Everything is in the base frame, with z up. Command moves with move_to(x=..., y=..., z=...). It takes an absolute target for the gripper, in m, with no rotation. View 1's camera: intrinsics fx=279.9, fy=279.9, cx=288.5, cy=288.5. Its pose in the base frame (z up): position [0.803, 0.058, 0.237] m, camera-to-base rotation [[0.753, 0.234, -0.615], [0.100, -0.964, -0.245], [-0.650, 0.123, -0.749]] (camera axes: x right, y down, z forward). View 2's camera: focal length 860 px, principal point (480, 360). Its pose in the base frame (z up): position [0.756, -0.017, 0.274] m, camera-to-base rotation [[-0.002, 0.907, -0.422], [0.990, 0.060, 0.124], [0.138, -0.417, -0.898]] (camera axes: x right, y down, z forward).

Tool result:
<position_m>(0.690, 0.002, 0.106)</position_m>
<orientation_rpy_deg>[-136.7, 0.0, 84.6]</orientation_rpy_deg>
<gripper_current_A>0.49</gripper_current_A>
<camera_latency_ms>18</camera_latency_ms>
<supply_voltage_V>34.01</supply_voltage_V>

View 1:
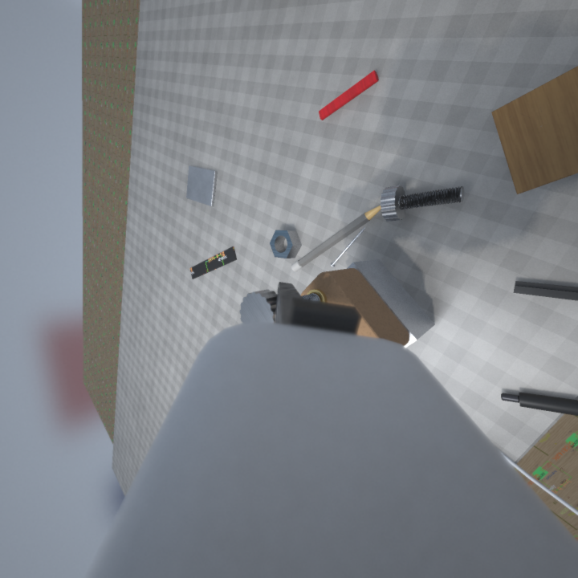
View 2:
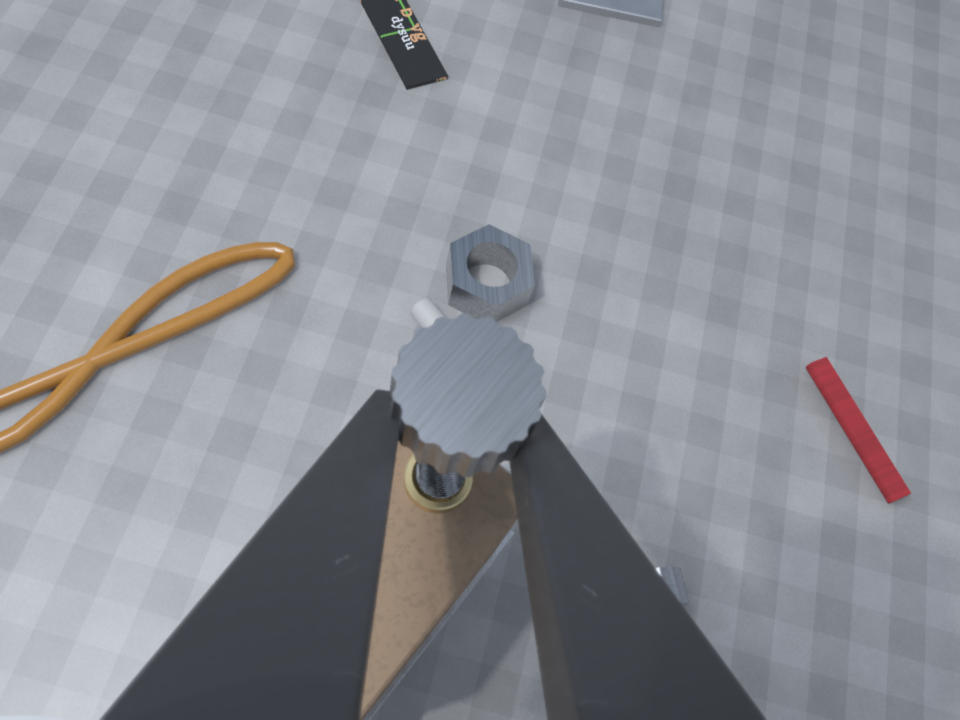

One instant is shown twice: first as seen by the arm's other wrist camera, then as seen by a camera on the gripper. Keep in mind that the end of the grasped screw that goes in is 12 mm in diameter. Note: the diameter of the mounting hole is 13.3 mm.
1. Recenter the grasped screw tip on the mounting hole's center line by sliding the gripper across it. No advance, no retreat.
move_to(x=0.690, y=0.002, z=0.106)
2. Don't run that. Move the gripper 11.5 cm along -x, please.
move_to(x=0.575, y=0.002, z=0.106)
